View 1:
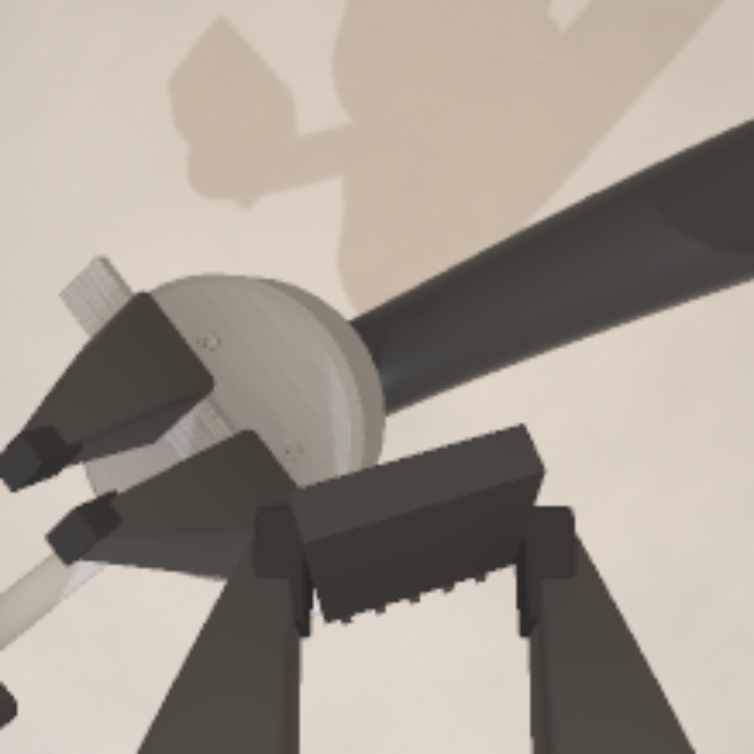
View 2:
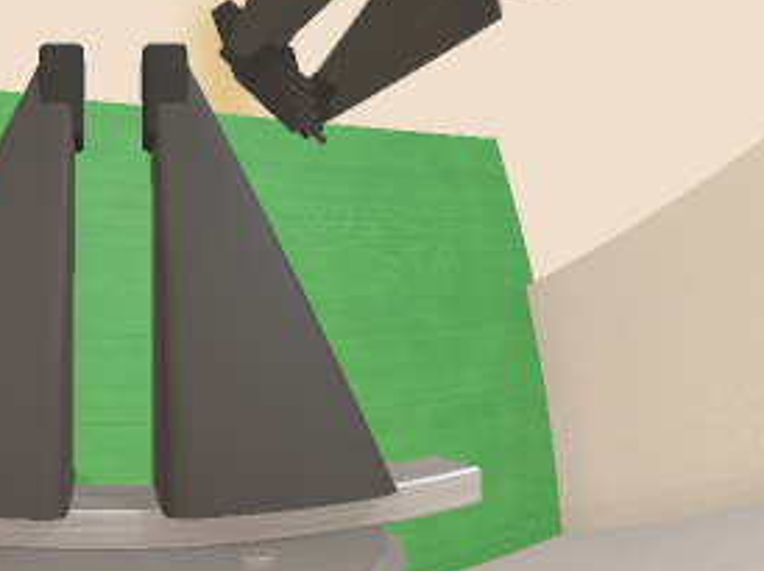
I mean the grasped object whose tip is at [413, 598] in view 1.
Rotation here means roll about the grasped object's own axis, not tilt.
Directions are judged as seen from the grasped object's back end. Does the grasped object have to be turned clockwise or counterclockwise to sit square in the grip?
Clockwise
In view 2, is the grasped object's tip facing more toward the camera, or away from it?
Toward
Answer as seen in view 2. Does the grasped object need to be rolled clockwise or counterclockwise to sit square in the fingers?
Counterclockwise
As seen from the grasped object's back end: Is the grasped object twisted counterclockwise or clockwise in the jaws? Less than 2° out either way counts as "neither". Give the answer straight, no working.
Counterclockwise
